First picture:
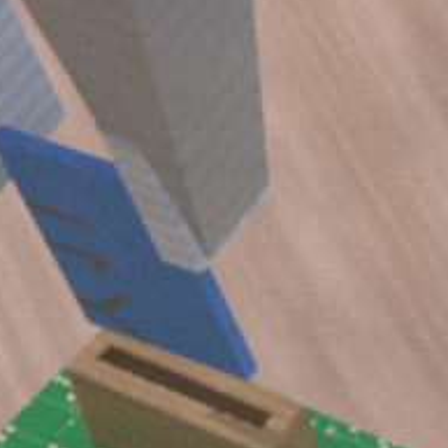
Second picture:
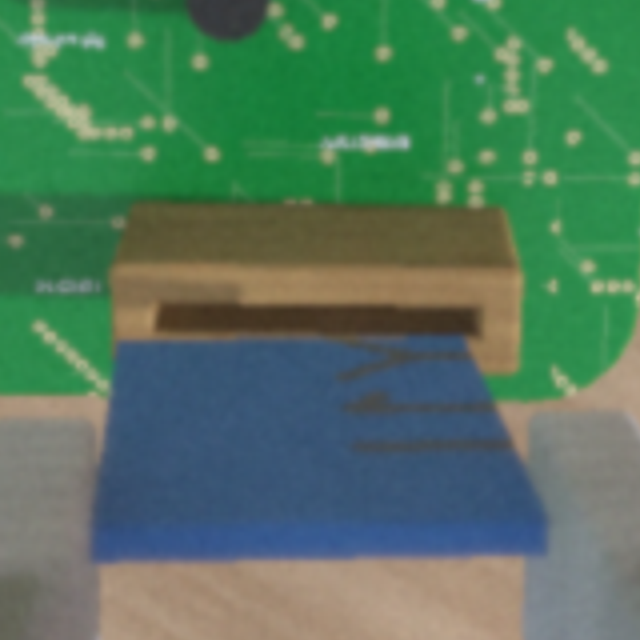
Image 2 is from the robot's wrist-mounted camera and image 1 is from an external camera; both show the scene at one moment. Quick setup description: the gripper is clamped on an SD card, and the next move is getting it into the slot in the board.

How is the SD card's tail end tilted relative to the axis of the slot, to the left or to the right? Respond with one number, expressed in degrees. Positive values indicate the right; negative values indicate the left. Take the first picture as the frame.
-7

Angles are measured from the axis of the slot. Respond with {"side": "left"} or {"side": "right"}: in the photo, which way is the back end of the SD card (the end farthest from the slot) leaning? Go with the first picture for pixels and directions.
{"side": "left"}

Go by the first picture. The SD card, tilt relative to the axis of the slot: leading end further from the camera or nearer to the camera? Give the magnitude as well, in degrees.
1° further

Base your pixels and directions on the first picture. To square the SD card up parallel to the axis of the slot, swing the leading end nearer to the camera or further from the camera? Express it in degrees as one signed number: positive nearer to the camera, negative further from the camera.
+1

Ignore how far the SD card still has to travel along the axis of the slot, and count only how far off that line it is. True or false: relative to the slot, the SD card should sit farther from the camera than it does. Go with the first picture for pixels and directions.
True

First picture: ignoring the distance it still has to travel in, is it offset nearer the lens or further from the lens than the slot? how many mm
nearer the lens, 2.1 mm

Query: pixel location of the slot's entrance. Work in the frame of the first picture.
(184, 384)

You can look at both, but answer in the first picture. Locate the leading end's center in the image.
(172, 346)

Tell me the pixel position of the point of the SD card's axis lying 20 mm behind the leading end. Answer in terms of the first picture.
(114, 231)

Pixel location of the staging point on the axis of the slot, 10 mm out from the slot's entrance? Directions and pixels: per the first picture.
(167, 325)

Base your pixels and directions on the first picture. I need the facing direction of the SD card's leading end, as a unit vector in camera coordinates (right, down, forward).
[0.19, 0.63, 0.75]

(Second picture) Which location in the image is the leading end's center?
(291, 352)

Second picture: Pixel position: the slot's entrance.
(315, 321)

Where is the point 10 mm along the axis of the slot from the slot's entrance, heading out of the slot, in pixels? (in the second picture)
(313, 378)

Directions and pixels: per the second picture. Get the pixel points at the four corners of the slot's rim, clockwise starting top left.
(150, 303), (480, 307), (479, 338), (151, 334)

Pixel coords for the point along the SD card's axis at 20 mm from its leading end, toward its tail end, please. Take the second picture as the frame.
(307, 457)

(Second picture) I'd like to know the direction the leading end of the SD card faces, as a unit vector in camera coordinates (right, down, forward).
[-0.04, -0.18, 0.98]

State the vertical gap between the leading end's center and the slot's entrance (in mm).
8.6

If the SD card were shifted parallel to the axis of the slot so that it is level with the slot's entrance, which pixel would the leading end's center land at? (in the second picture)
(293, 303)

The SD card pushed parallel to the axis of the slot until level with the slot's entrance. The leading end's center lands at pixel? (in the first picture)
(187, 397)
